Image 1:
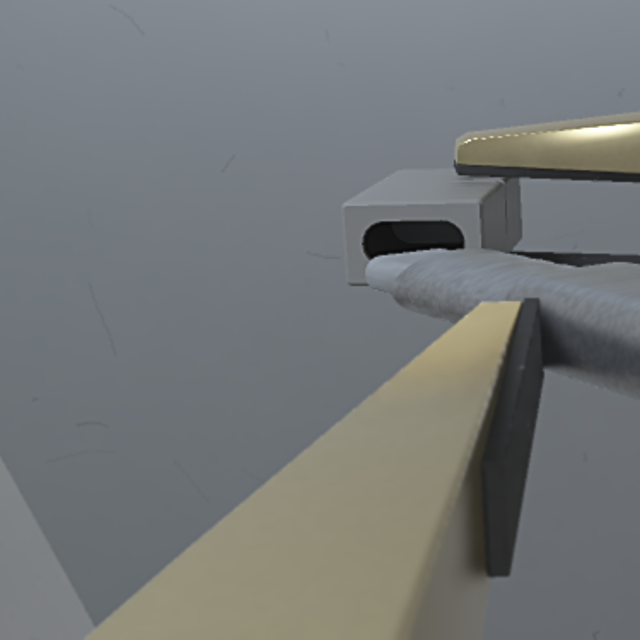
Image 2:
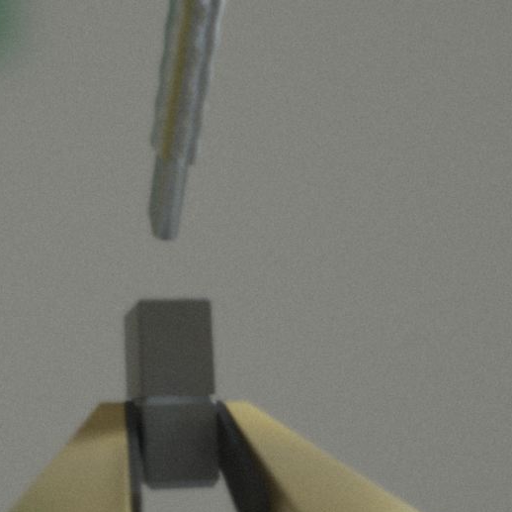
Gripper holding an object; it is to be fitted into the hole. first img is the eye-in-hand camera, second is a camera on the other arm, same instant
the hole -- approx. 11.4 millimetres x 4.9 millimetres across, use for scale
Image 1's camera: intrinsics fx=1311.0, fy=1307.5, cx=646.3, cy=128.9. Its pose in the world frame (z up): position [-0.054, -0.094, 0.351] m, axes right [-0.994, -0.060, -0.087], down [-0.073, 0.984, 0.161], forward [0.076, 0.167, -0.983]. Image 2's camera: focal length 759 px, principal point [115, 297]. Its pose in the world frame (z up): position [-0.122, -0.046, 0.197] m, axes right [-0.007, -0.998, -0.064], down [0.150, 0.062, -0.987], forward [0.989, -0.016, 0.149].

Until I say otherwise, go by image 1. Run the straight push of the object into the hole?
No. Swing the object's tail end 40 degrees left and 5 degrees down in the image, pivoting on its tip. Move the object 2 mm left. Then push it straight in.
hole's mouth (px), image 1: [413, 243]
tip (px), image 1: [408, 268]
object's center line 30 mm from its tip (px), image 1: [561, 307]
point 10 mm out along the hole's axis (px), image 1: [388, 264]
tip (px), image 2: [162, 224]
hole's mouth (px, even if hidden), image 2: [164, 306]
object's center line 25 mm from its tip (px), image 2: [190, 38]
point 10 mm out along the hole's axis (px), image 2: [161, 236]
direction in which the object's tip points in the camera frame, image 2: [-0.10, 0.85, 0.52]
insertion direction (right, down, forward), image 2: [0.03, 0.99, -0.15]
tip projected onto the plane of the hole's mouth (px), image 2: [165, 304]
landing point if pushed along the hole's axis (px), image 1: [434, 245]
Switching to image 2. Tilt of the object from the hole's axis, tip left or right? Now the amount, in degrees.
left, 10 degrees
